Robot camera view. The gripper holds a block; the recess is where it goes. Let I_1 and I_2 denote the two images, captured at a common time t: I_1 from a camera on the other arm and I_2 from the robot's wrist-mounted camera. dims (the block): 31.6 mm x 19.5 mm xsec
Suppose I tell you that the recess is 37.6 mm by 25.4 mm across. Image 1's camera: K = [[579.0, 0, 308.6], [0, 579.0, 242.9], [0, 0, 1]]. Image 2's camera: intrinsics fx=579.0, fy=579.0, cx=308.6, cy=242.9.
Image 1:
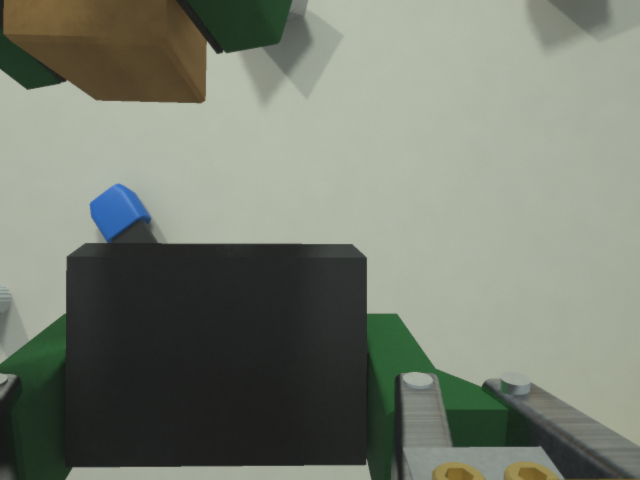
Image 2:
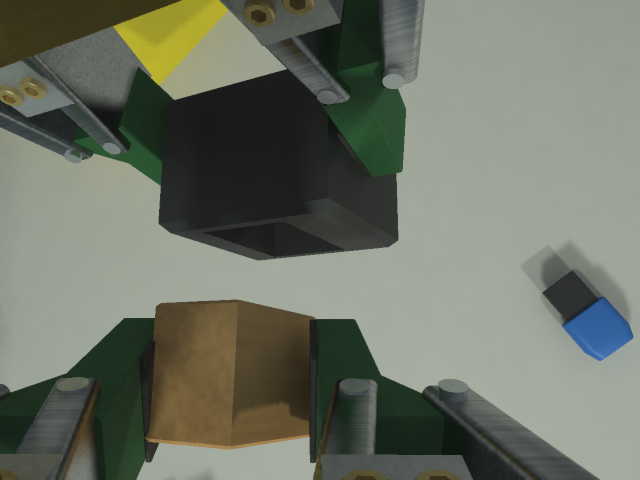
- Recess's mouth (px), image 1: (243, 244)
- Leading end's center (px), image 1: (123, 77)
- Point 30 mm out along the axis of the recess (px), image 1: (244, 105)
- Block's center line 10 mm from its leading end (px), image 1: (124, 10)
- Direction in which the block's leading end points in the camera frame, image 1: [-0.02, 1.00, 0.01]
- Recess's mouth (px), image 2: (278, 241)
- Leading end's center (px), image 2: (242, 310)
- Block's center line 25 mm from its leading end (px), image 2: (236, 433)
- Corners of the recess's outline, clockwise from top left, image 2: (202, 232), (283, 221), (345, 249), (274, 256)
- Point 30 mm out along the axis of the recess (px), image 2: (276, 346)
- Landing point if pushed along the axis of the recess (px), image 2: (246, 200)
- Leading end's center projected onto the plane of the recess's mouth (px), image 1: (122, 242)

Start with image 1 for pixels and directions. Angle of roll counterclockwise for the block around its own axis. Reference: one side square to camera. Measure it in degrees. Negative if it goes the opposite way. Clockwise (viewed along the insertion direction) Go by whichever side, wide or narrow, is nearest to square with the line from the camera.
-17

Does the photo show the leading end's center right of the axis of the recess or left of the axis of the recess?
Left

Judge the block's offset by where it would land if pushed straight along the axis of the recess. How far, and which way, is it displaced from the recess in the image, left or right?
20.9 mm left

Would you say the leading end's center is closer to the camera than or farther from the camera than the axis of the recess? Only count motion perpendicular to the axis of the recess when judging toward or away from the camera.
Closer

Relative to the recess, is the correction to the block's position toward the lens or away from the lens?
Away from the lens

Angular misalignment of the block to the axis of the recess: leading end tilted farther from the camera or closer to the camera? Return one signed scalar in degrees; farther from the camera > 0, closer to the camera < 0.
1

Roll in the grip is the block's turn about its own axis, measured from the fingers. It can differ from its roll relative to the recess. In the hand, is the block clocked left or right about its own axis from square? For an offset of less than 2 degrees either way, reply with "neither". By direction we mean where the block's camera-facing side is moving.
Right
